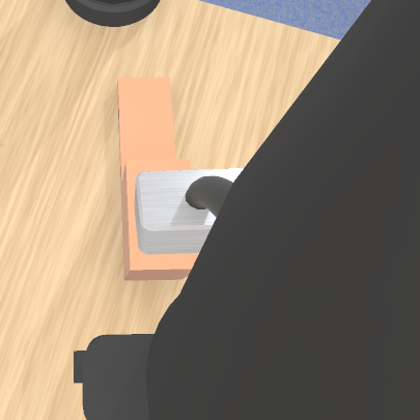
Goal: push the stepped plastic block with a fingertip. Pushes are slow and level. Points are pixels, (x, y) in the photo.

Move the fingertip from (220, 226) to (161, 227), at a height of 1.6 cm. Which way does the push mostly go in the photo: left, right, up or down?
left

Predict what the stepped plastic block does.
It slides, and turns clockwise by about 15° (seen from above).
